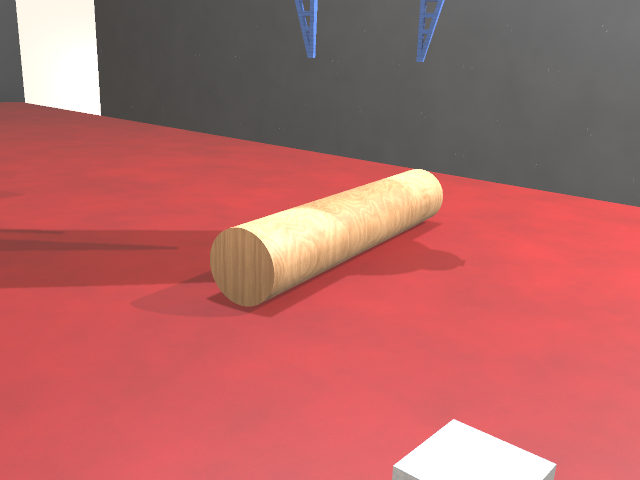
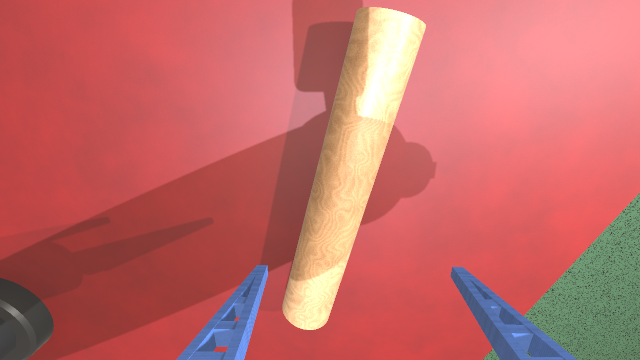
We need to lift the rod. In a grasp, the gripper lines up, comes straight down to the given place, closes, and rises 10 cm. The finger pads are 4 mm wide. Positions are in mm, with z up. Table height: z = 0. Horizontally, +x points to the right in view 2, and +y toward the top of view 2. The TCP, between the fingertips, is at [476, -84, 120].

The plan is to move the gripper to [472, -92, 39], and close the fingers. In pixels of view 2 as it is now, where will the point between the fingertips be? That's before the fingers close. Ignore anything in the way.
[336, 199]

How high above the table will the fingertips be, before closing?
39 mm

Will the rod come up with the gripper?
No

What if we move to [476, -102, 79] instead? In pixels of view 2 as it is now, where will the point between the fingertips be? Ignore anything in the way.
[348, 249]

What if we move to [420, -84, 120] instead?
[200, 268]
